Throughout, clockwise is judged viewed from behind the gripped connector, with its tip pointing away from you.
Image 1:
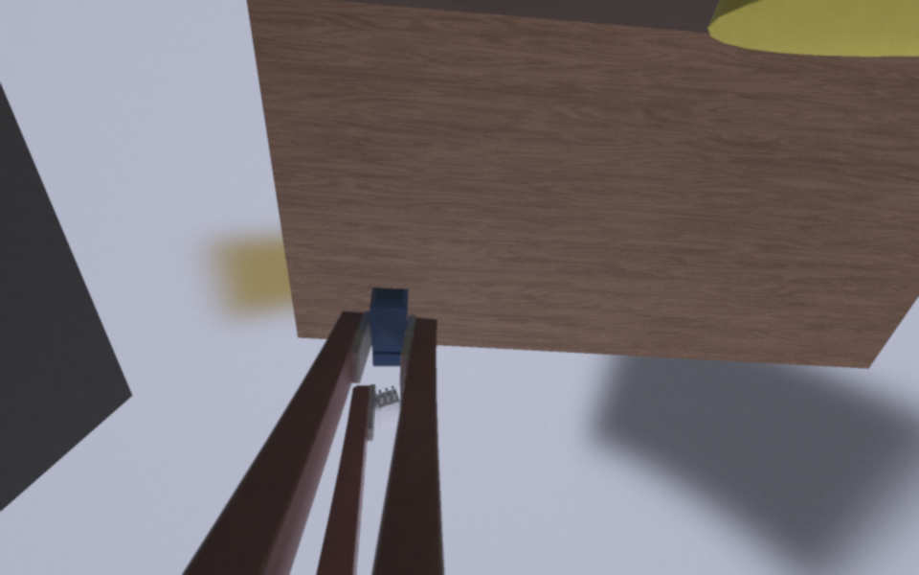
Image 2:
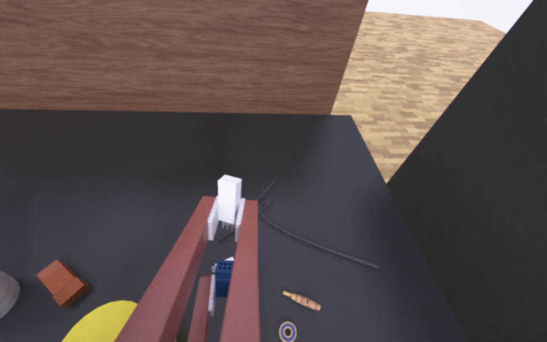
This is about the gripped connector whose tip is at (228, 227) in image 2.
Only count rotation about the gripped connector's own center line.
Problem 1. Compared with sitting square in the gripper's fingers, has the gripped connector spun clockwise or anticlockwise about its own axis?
Clockwise
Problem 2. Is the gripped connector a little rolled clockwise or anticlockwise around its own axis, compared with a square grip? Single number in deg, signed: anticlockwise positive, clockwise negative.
-18
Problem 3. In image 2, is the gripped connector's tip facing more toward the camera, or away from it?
Away
